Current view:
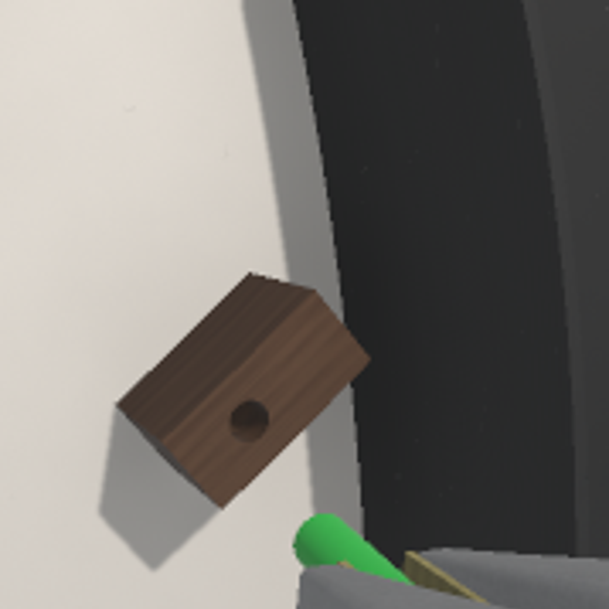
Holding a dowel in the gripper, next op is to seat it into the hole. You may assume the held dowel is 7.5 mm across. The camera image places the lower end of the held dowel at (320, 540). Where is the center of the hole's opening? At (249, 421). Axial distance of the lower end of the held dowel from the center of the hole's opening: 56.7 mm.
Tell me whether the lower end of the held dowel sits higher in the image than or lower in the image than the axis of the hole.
Lower
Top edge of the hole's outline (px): (250, 400)
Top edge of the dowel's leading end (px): (323, 513)
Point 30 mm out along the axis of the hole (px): (319, 463)
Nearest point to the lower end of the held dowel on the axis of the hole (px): (402, 512)
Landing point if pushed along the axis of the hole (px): (185, 439)
